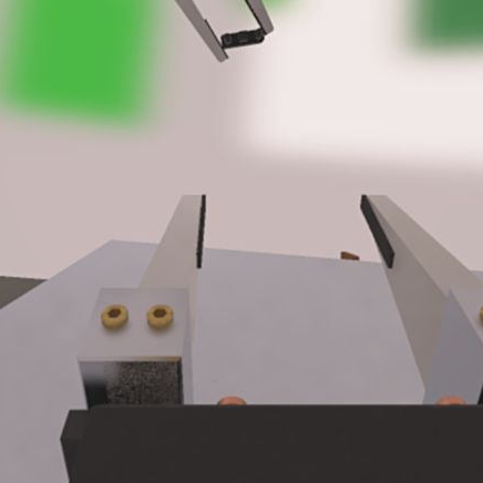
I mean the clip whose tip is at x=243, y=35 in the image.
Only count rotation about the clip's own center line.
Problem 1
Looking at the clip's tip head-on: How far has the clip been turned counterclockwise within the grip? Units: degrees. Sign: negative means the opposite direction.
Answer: -22
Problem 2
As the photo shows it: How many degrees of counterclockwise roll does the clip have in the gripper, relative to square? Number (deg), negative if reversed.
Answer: -22
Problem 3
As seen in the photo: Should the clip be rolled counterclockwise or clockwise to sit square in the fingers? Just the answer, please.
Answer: Counterclockwise
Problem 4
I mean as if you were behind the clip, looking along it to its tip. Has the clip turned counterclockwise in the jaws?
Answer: Yes
